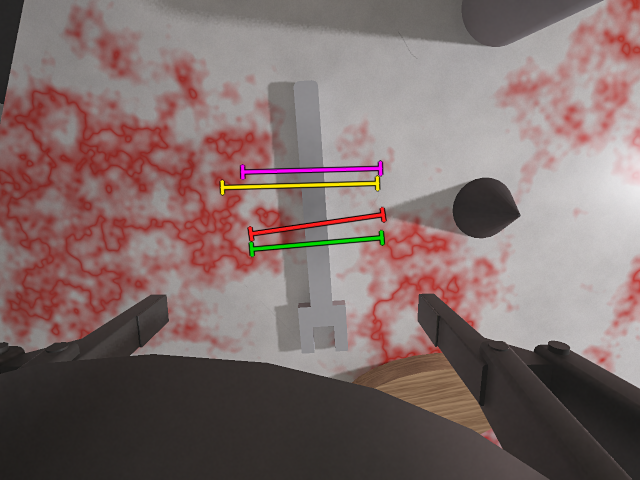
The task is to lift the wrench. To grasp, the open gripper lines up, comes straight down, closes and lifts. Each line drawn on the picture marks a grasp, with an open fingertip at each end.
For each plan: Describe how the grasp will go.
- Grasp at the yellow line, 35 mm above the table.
The fingers miss it, and close on air.
